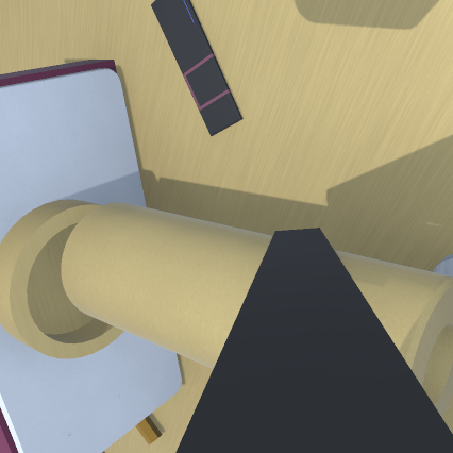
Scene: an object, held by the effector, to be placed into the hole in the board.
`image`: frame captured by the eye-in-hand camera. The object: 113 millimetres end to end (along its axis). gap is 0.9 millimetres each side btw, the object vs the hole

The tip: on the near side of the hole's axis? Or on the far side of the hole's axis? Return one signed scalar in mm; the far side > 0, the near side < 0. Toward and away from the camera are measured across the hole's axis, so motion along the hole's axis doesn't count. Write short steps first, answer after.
Tip at (114,260), hole at (87,282)
Gap along the axis ≈ 2.6 mm
Pushed straight in, it lands at (109,259)
Its miss has a component of 12.2 px to the far side
Scale that way ≈ 2.45 px/mm
Offset = 12.2 / 2.45 = 5.0 mm
Final answer: 5.0

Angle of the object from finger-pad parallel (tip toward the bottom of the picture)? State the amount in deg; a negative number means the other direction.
0

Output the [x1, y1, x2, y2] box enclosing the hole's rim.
[27, 220, 137, 343]

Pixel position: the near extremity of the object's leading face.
(66,242)

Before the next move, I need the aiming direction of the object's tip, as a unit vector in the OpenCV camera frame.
[-0.81, -0.20, 0.55]

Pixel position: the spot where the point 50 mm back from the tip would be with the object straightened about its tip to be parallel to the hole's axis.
(225,296)
